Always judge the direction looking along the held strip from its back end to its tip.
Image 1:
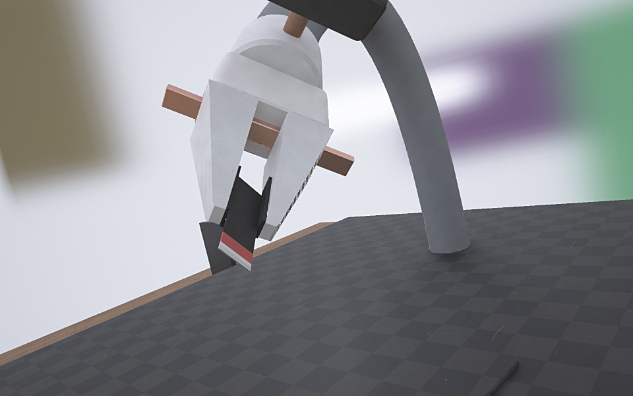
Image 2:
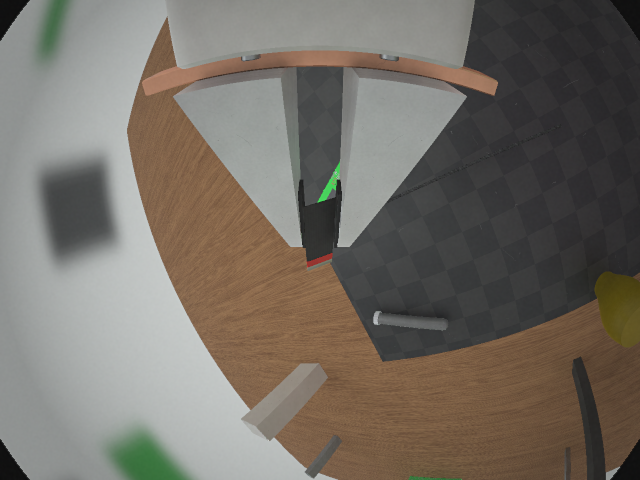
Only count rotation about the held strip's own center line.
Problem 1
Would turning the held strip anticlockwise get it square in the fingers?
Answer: no
